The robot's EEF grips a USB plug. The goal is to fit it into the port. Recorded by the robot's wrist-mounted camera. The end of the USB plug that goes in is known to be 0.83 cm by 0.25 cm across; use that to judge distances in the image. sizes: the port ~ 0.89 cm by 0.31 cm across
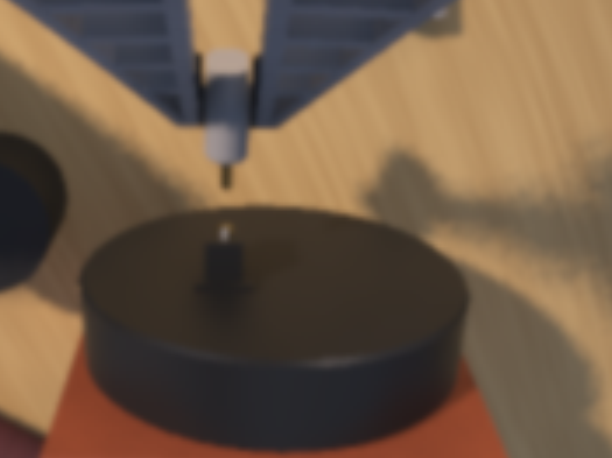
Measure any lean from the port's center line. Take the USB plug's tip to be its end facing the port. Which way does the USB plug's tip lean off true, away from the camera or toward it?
Away
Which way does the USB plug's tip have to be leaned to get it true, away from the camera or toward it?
Toward
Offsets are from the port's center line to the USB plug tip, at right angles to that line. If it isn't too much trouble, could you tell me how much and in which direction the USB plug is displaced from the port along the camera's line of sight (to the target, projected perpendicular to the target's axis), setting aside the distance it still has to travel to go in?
4.5 mm away from the camera
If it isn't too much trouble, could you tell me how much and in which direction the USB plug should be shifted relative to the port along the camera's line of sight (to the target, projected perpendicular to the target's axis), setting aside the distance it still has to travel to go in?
4.5 mm toward the camera
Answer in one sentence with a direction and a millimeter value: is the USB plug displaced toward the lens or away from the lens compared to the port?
It is displaced 4.5 mm away from the lens.
